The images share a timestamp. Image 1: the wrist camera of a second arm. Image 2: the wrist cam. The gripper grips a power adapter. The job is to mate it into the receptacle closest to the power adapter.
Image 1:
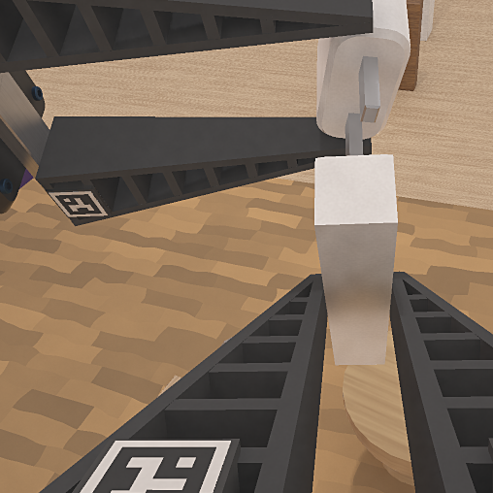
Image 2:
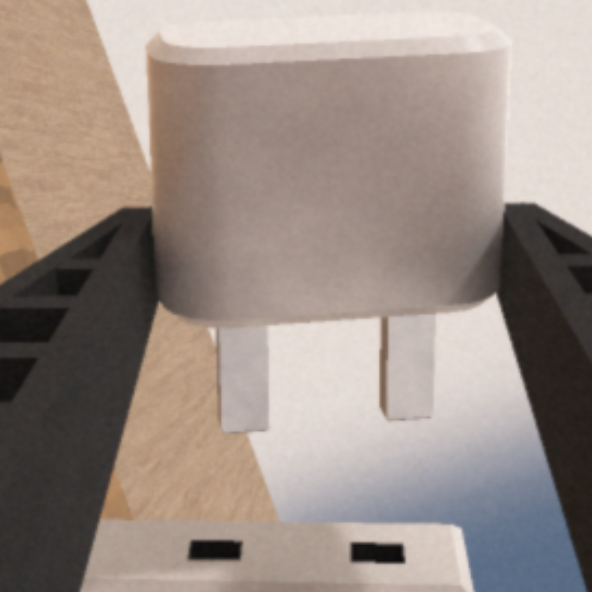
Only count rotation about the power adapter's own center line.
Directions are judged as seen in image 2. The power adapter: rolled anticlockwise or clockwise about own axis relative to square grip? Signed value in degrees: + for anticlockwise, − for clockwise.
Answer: 12
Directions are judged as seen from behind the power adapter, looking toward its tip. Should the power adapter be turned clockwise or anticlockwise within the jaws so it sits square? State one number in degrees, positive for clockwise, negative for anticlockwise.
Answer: 12
